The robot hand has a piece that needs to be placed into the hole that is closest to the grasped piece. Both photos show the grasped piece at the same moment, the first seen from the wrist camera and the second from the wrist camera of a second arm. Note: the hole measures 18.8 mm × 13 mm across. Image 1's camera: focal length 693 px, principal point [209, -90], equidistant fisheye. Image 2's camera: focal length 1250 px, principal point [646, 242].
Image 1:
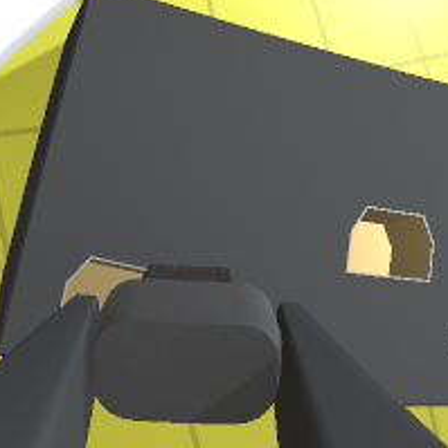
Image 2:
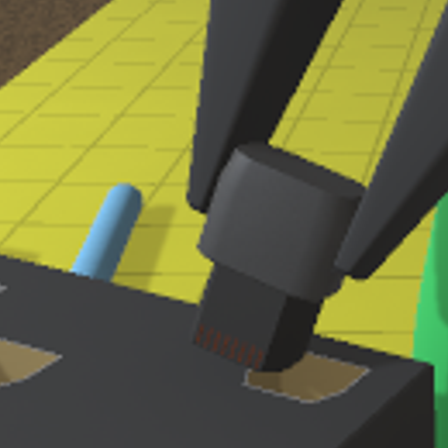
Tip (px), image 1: [188, 300]
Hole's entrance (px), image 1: [121, 303]
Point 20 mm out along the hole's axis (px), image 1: [151, 309]
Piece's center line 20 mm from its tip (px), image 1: [186, 338]
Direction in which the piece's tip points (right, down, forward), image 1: [-0.02, 0.28, 0.96]
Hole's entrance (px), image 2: [300, 375]
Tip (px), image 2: [241, 348]
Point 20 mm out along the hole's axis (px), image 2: [292, 272]
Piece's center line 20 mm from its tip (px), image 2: [277, 244]
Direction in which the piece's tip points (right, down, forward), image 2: [-0.38, 0.90, 0.22]
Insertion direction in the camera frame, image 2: [-0.05, 0.90, 0.43]
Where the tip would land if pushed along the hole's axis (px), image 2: [243, 369]
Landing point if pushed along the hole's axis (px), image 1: [180, 299]
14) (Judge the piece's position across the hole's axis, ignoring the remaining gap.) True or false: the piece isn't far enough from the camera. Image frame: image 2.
False
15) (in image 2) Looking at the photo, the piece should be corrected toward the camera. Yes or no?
Yes
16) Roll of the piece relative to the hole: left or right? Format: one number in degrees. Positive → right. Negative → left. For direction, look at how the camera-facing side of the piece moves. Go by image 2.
11
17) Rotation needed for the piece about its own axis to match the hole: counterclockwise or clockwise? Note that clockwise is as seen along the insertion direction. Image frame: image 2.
Clockwise
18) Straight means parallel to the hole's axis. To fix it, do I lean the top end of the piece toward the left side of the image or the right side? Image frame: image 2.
Left side
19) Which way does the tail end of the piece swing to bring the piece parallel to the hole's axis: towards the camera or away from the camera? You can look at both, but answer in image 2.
Towards
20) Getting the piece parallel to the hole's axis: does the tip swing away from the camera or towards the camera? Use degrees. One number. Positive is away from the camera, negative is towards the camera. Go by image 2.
5
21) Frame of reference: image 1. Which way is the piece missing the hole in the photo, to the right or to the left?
It's missing it to the right.
